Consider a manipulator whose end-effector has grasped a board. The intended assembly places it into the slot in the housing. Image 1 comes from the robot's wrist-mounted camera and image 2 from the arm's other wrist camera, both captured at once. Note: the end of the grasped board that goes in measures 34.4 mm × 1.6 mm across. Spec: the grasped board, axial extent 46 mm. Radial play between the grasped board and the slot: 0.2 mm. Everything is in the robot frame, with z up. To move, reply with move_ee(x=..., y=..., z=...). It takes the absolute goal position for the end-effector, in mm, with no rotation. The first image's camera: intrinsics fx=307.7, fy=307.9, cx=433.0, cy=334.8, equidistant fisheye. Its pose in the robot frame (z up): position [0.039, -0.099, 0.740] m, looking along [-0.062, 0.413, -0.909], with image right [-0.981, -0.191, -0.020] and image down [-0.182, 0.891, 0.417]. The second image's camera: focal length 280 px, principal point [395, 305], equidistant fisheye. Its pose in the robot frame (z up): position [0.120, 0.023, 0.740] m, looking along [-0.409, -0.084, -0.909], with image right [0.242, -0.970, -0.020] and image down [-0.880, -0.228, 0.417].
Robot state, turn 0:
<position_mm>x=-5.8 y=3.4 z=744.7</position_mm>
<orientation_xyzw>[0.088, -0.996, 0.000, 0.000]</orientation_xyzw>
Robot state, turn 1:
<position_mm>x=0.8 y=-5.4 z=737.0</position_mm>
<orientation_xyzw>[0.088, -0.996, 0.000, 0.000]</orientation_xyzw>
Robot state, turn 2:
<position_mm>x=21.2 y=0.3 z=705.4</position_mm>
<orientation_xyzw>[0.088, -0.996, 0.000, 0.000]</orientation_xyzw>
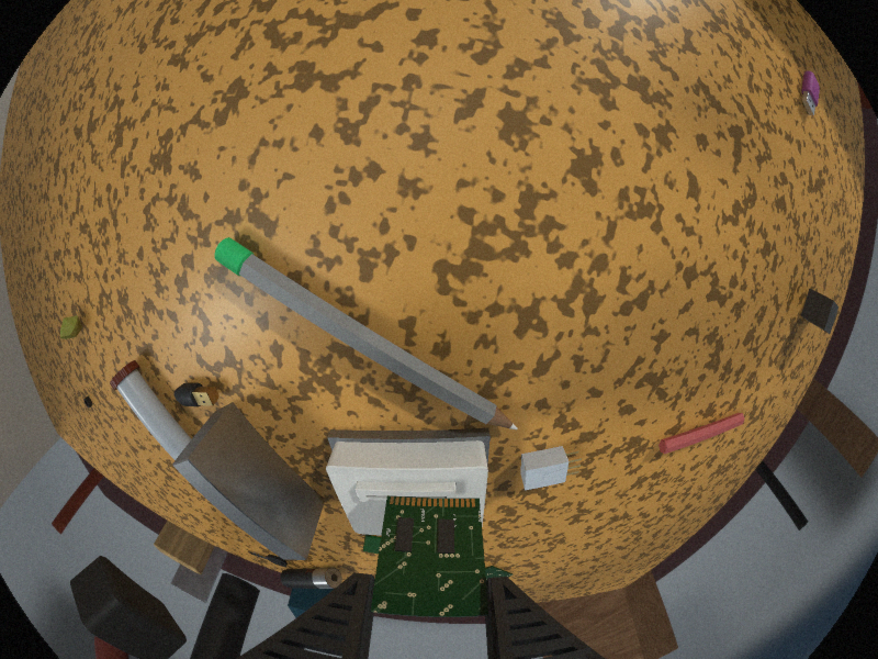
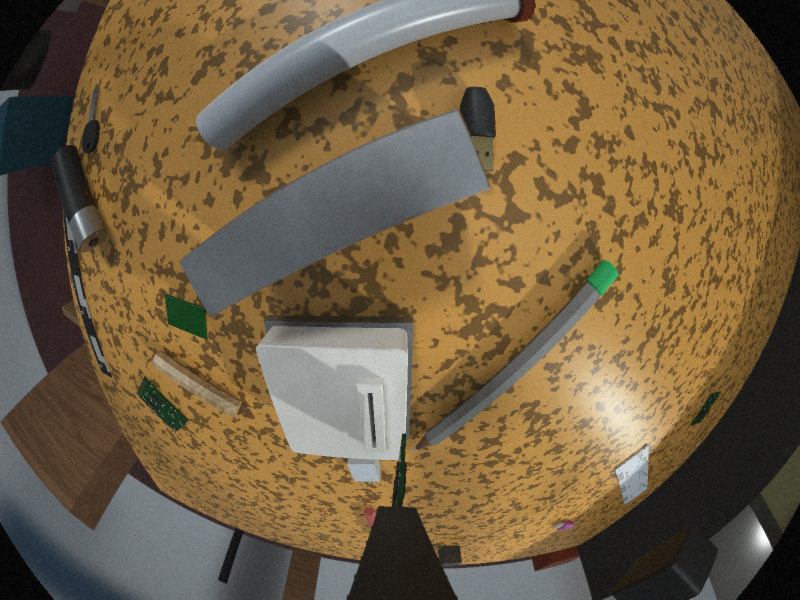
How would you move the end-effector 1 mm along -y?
move_ee(x=21.2, y=-0.7, z=705.4)
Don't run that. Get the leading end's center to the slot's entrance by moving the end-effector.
move_ee(x=30.5, y=14.7, z=696.7)
